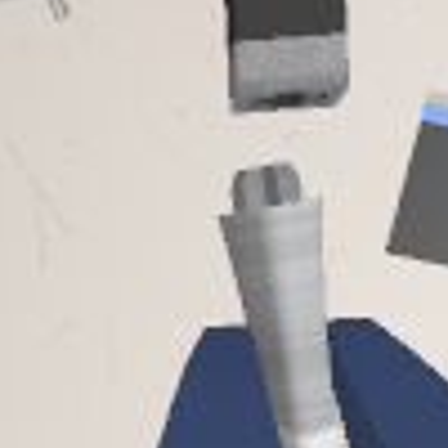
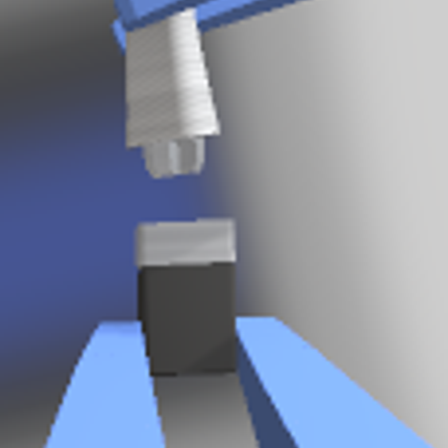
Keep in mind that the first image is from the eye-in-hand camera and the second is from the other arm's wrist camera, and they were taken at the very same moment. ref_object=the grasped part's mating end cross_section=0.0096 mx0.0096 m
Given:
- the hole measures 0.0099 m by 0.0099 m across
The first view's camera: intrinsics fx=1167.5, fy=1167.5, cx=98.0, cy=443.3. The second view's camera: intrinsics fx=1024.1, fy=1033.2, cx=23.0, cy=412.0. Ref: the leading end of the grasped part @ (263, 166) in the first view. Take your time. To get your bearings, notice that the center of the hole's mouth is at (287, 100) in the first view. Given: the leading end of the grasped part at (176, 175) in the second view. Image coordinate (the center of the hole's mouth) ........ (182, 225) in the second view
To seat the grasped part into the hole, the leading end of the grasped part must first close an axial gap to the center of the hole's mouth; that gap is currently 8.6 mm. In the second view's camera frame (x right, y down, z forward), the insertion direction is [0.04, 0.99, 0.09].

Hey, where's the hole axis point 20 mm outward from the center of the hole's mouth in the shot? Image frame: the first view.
(293, 248)
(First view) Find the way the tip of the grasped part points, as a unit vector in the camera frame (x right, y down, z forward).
[-0.17, -0.97, -0.18]
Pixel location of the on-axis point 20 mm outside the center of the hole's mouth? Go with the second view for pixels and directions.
(178, 99)
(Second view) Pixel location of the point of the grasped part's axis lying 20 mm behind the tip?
(162, 49)
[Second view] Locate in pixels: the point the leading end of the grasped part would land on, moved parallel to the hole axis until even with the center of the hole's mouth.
(178, 227)
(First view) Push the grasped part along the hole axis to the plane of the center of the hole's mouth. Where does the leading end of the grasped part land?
(260, 103)
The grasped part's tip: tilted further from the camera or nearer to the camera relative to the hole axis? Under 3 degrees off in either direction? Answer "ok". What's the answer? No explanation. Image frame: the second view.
Further
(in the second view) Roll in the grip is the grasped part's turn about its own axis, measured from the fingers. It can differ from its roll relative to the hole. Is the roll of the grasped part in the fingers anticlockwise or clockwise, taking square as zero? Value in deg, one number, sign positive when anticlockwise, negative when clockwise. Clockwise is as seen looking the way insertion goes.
-32
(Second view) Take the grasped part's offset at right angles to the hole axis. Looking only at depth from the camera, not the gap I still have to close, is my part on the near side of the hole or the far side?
It's on the far side.
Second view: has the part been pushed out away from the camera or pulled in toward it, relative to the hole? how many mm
pushed out away from the camera, 4 mm
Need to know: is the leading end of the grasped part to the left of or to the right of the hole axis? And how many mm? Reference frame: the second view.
Left, 1 mm
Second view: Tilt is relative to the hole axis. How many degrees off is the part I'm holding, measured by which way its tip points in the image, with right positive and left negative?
5°
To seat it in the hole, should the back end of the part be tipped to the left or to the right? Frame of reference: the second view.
right
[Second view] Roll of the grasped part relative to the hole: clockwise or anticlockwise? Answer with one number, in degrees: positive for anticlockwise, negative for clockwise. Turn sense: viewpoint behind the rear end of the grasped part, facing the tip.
-32
